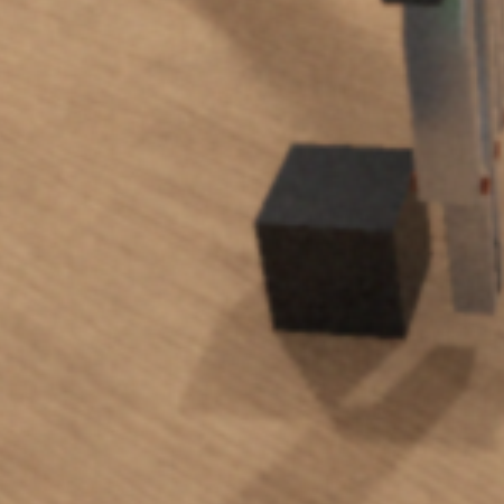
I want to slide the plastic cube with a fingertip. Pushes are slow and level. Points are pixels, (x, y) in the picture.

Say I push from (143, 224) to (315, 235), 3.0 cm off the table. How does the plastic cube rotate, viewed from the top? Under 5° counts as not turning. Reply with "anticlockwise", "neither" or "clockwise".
anticlockwise
